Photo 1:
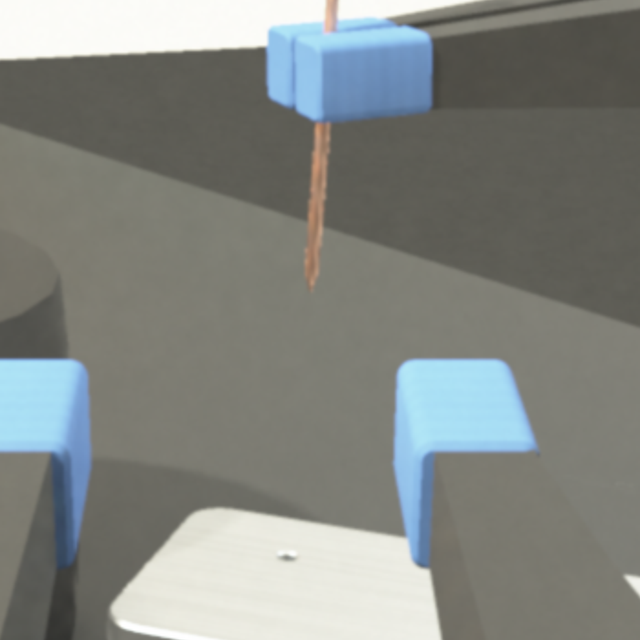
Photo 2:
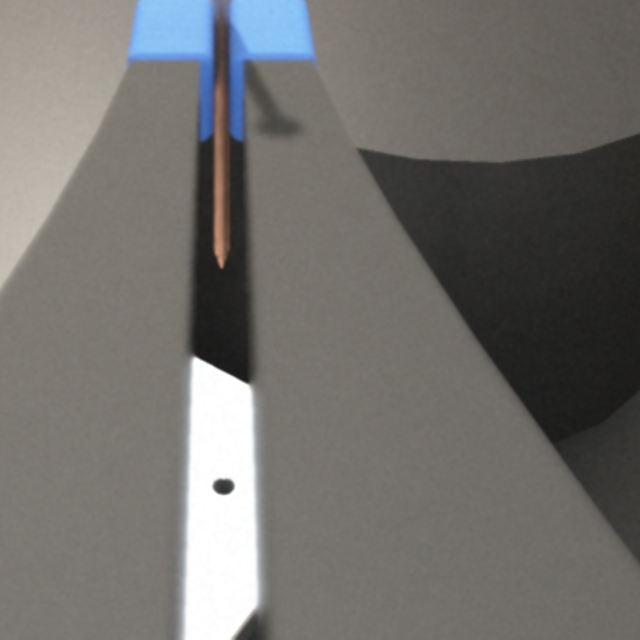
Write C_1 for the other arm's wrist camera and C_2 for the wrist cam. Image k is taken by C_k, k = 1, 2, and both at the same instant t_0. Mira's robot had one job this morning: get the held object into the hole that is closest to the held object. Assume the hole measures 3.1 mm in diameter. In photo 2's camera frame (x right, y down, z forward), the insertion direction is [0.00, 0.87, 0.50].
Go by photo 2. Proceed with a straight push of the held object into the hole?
Yes. It's lined up and straight, so guide it straight in.
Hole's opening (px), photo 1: (287, 556)
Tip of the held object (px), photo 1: (310, 291)
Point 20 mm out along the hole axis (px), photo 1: (297, 429)
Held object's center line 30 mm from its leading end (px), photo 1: (326, 77)
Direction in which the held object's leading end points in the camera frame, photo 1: [-0.06, 0.94, 0.33]
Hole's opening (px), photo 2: (223, 485)
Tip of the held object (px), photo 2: (221, 266)
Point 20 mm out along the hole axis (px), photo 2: (223, 384)
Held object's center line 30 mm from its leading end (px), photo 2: (221, 63)
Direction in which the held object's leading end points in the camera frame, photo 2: [0.00, 0.87, 0.50]
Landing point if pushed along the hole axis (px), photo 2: (221, 487)
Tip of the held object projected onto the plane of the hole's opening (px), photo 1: (289, 557)

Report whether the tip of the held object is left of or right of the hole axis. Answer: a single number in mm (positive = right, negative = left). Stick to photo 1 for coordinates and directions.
0

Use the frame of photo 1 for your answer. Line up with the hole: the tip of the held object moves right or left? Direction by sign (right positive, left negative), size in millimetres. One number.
0
